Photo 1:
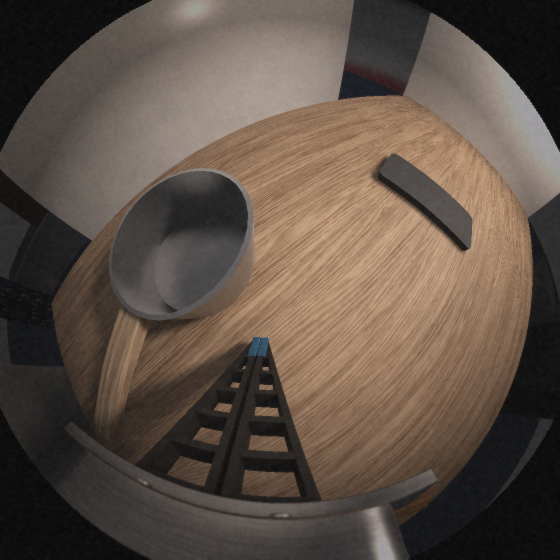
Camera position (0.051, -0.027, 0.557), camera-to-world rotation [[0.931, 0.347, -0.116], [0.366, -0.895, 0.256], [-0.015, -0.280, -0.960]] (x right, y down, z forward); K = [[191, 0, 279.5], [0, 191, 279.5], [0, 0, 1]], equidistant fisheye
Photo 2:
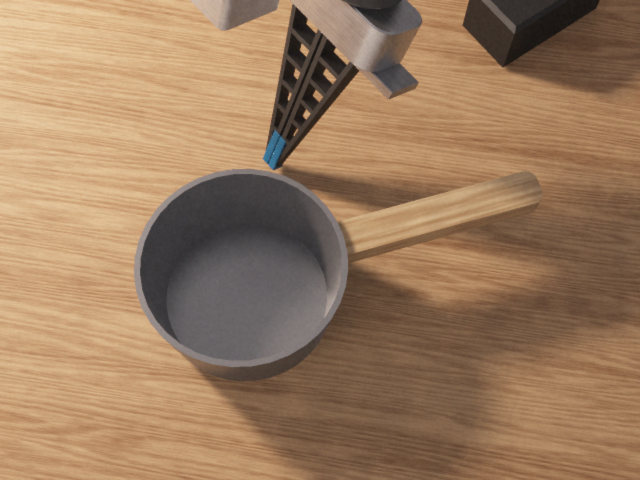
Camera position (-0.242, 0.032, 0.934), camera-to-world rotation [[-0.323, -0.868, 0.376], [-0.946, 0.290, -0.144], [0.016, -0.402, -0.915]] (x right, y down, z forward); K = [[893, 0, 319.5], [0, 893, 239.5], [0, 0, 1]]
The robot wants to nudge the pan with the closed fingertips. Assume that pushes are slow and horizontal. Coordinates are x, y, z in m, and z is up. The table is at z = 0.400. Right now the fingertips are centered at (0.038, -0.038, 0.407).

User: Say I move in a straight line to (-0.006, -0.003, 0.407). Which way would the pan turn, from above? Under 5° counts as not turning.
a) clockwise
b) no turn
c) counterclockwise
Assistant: c

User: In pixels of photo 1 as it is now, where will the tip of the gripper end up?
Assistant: (229, 280)

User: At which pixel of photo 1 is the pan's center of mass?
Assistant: (183, 260)

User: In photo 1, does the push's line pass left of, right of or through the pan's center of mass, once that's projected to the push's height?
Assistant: Right of it
